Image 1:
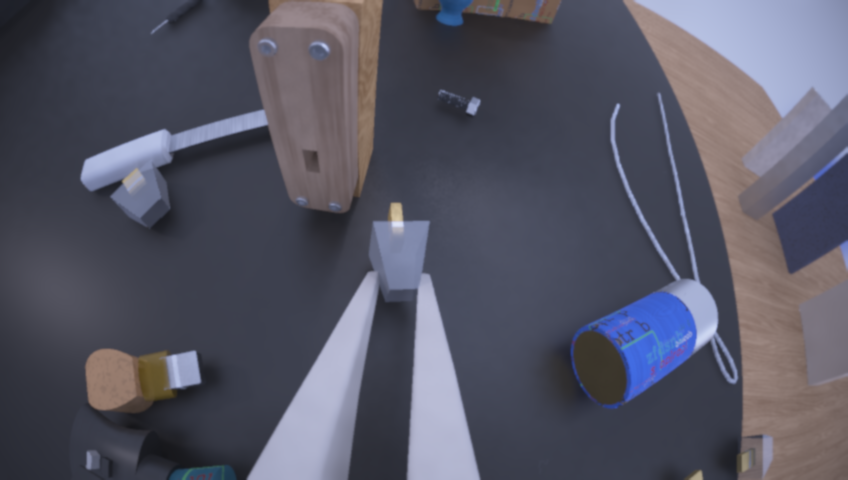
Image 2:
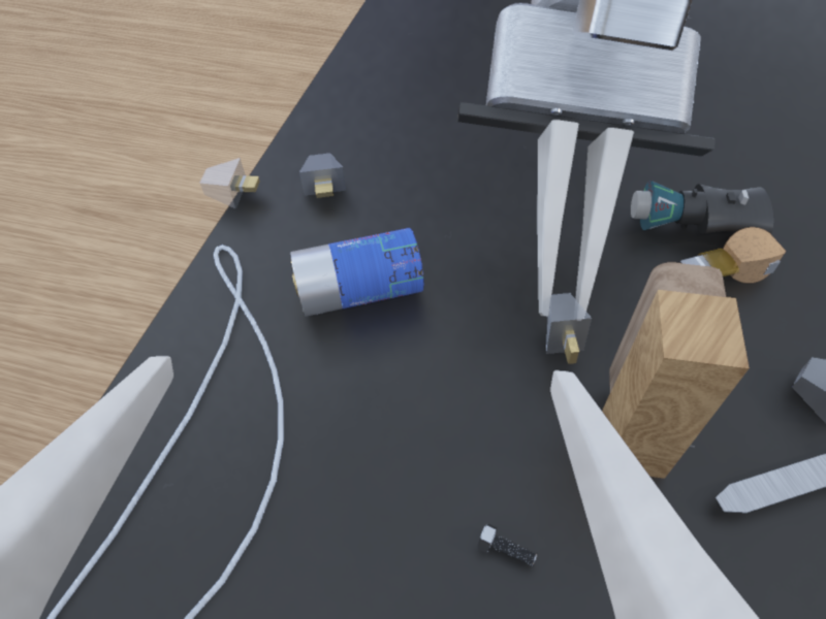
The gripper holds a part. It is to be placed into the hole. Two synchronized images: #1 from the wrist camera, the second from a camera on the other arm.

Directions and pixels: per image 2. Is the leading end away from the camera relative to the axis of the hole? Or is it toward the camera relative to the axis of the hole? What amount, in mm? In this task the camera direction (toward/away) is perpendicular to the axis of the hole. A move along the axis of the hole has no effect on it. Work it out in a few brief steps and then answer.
Image 2: leading end at (573, 357), hole at (652, 342)
Image 1: leading end at (394, 210), hole at (311, 161)
Let g be the gap along the axis, d the offset away from image 2's camera, and s the offset to the right in image 2
s ≈ -32.3 mm
In image 2 it looks -5.1 mm out along the axis: 0.81 g - 0.58 d - 0.04 s = -5.1
In image 1 it looks 5.6 mm out along the axis: 0.81 g + 0.58 d + 0.07 s = 5.6
Solving: g = 0.9 mm, d = 12.3 mm
=> Away, 12.3 mm
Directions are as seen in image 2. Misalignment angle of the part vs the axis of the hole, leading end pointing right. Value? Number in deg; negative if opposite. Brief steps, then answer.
Leading end at (573, 357)
30 mm back along its center line: (559, 305)
If it were straight, that would be at (574, 305)
The difference has a component of 14.6 px left
At about 2.16 px/mm, that's 14.6 / 2.16 = 6.8 mm
Its tail end leans asin(6.8 / 30) = 13° that way, so its leading end points right
=> 13
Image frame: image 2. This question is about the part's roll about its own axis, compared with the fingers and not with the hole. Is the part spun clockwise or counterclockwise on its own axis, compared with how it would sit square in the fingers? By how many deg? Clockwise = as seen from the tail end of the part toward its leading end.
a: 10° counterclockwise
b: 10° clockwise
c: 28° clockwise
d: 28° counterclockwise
b
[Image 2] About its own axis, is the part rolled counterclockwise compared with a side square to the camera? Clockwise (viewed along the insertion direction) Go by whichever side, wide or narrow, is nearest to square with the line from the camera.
Yes
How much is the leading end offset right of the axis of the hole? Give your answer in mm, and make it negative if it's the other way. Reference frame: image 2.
-32.3
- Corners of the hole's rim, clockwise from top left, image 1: (302, 149), (317, 151), (320, 173), (306, 171)
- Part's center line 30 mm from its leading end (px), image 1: (401, 290)
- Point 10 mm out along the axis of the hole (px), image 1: (302, 186)
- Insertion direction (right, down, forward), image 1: [0.11, -0.88, 0.47]
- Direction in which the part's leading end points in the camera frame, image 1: [-0.12, -0.90, 0.43]
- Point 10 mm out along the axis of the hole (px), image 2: (650, 323)
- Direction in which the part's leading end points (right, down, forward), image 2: [0.06, 0.78, -0.62]
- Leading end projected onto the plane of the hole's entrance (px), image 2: (573, 359)
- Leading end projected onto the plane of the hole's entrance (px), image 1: (394, 208)
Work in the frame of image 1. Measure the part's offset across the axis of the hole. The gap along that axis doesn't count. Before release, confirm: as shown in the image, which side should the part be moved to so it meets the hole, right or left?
Left
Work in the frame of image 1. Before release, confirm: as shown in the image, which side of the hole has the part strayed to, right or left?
Right
